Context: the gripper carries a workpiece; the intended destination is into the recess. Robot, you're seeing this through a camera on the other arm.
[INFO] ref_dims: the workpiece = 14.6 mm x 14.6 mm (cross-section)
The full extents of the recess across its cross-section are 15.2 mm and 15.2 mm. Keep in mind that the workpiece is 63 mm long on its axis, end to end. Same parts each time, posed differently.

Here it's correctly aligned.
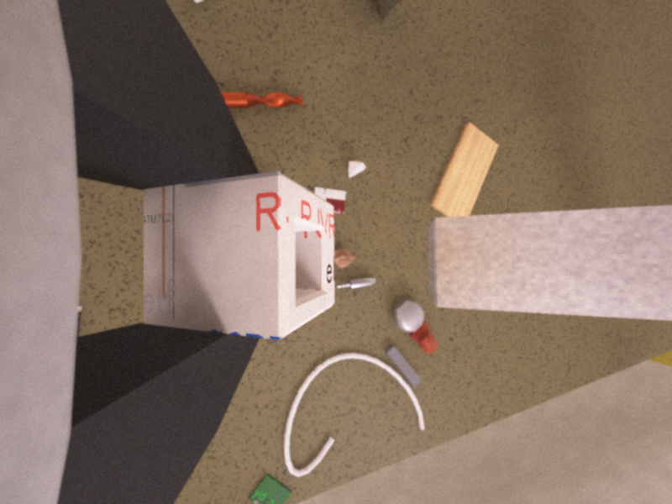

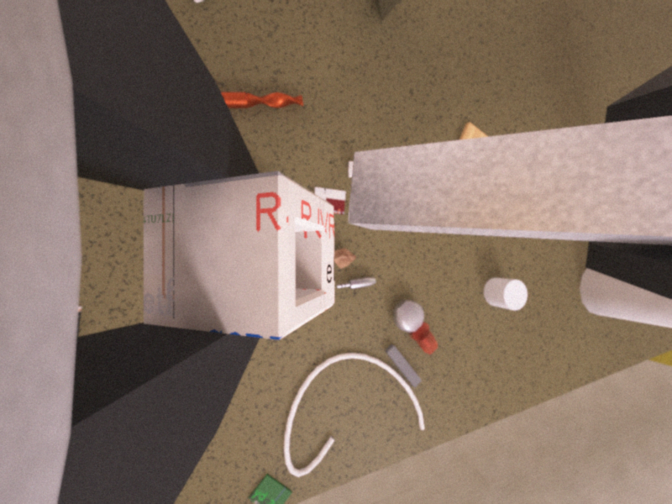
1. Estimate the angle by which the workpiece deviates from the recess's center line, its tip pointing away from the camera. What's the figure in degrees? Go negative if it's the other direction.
10.5
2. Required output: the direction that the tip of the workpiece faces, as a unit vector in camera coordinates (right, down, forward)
[-0.88, -0.10, 0.47]
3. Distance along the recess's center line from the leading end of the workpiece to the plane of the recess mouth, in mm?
10.5 mm

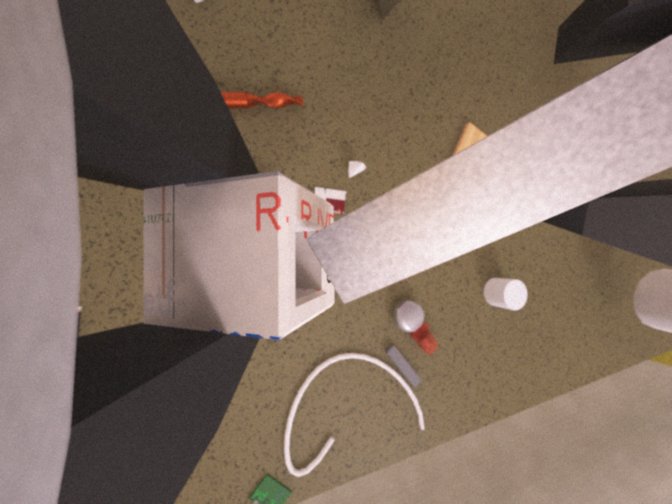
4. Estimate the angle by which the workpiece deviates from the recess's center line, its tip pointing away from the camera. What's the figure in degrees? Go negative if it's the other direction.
3.6
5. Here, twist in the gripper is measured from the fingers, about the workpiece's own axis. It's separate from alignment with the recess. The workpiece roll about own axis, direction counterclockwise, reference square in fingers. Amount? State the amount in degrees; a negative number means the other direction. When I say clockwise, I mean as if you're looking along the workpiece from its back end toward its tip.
-2.1
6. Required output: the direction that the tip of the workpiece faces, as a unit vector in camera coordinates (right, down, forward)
[-0.84, 0.43, 0.32]
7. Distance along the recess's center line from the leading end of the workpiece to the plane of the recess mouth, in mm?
4.7 mm

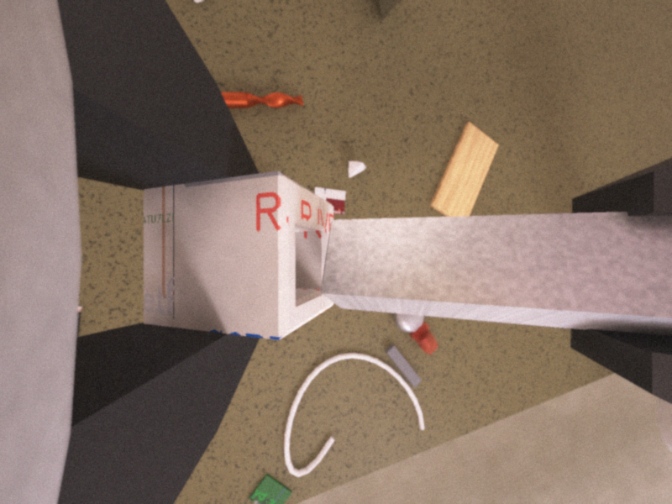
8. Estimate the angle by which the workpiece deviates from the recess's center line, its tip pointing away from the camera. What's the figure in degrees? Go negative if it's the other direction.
-1.2
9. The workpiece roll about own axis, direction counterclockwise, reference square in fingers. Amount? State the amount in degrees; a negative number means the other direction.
-22.5
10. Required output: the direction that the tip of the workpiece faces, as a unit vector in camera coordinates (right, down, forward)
[-0.96, -0.01, 0.29]
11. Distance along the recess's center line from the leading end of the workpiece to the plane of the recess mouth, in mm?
5.8 mm

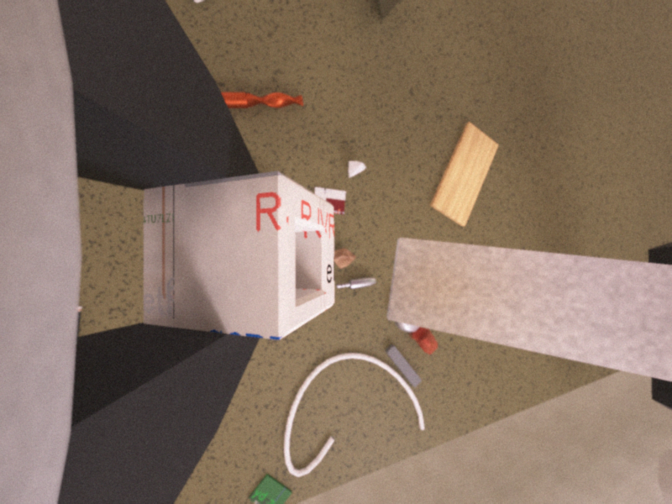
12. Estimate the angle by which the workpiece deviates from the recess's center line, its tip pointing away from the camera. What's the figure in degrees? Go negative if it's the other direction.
0.5
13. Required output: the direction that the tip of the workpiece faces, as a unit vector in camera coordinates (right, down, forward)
[-0.94, -0.12, 0.33]
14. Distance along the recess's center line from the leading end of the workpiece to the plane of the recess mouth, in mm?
17.8 mm

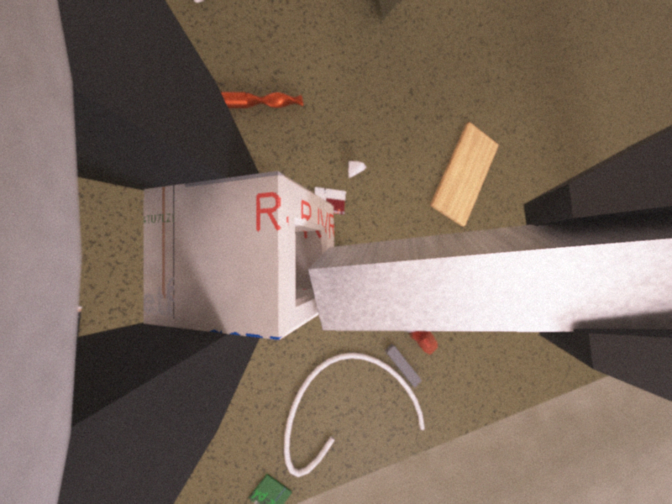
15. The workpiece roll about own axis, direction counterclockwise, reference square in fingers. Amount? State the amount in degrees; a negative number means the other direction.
19.4
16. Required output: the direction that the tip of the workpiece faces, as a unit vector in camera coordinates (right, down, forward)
[-0.95, 0.10, 0.31]
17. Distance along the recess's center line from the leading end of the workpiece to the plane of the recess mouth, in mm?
1.3 mm
